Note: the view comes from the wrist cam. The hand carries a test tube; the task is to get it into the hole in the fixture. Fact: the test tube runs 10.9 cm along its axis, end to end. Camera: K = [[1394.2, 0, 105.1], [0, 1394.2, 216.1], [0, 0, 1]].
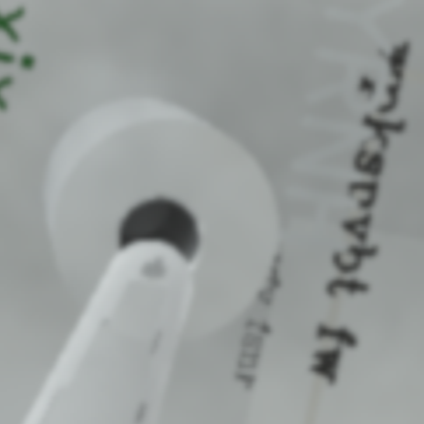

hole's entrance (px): (159, 239)
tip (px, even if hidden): (150, 281)
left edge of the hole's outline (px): (118, 240)
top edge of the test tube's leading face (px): (150, 243)
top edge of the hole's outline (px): (159, 198)
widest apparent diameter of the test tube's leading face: 77 px
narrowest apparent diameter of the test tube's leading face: 73 px
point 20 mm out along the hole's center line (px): (172, 259)
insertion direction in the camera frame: [-0.07, -0.15, 0.99]
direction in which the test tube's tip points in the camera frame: [0.13, -0.20, 0.97]
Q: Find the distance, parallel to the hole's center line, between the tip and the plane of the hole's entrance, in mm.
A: Unclear from nearly end-on: probably 19 to 46 mm. A side view would help.
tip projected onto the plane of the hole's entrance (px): (135, 252)
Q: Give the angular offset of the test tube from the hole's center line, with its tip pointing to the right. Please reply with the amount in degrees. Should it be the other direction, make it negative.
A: 11.8
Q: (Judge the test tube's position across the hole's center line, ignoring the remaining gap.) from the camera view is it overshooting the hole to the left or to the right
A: to the left
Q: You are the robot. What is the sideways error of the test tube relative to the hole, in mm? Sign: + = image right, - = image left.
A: -4.5 mm
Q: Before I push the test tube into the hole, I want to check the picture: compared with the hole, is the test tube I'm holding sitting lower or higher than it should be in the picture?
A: lower
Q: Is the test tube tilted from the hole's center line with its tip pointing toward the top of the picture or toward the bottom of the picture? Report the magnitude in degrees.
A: up, 3.0°
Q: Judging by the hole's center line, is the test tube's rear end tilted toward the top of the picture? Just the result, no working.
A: no
